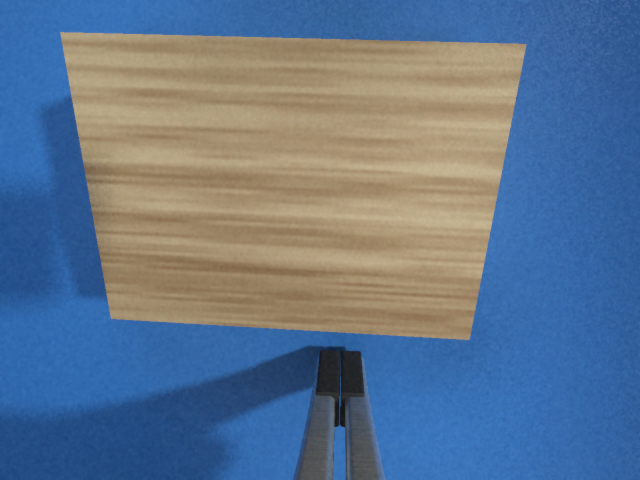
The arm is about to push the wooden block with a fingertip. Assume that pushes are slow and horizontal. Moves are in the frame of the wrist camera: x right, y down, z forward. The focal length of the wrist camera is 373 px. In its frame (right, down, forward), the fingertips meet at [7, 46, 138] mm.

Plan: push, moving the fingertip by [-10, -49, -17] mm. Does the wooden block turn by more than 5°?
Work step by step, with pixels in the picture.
The push goes from [340, 365] to [313, 232].
In the picture, it goes mostly up.
The center of mass is at [297, 185]. Projected to the push's height, it's at [302, 175].
The push's line passes through the center of mass.
Pushing up, through the center of mass, slides it with almost no turn.
Answer: No.

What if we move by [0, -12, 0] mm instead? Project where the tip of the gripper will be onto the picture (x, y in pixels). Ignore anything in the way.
[340, 333]

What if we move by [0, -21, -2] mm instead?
[340, 309]
